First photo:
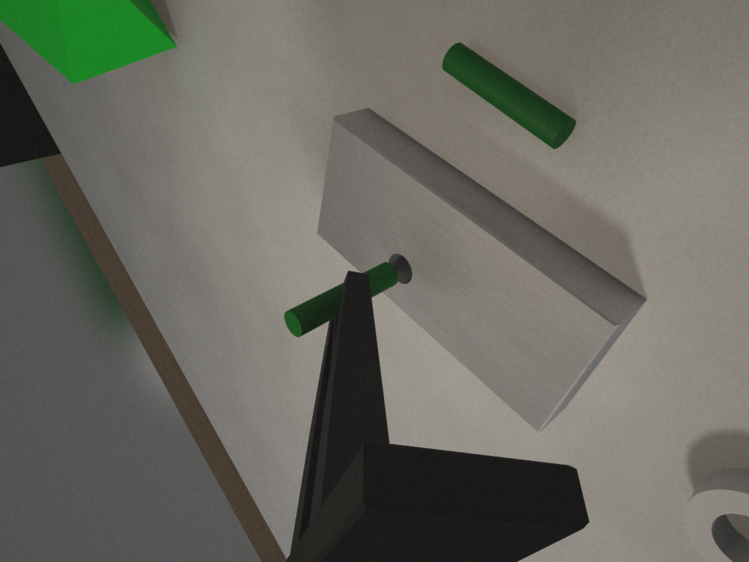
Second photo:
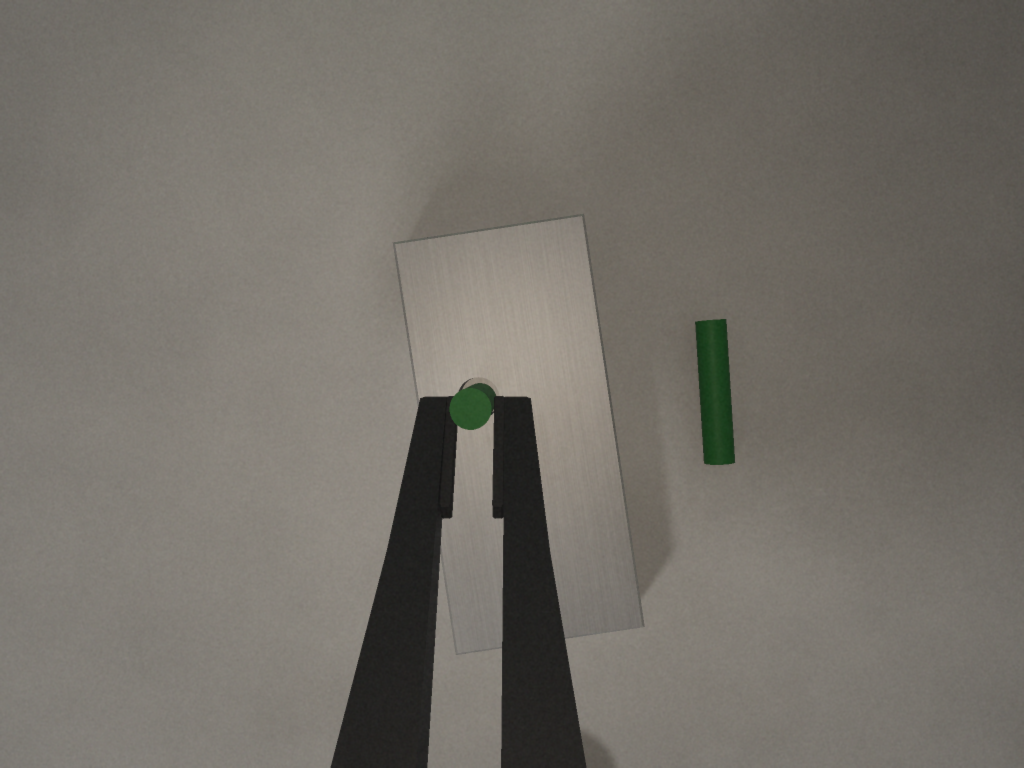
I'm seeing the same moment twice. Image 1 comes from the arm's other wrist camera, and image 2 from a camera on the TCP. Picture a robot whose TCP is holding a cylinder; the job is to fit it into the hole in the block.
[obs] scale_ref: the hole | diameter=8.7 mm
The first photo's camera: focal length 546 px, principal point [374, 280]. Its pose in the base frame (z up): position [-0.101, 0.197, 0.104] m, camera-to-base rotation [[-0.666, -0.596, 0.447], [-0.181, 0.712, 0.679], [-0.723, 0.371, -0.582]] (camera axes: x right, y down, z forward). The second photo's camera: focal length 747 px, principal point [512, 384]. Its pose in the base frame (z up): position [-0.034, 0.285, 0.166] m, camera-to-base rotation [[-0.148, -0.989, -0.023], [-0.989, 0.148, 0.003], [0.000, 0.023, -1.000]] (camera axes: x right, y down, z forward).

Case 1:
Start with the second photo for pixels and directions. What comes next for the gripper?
It's lined up and straight, so slide it straight in.
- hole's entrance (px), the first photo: [400, 268]
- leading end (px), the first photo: [389, 273]
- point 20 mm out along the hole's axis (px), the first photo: [343, 298]
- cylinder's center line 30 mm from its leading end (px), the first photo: [296, 322]
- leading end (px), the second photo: [480, 399]
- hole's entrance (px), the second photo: [478, 398]
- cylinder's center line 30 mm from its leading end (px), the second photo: [470, 408]
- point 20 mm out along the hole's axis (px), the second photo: [473, 403]
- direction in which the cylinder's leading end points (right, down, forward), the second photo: [0.01, -0.03, 1.00]
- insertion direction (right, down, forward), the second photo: [0.00, -0.02, 1.00]
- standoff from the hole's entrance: 4.5 mm
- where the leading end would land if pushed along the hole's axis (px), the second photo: [480, 398]
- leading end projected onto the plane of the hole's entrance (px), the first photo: [400, 267]
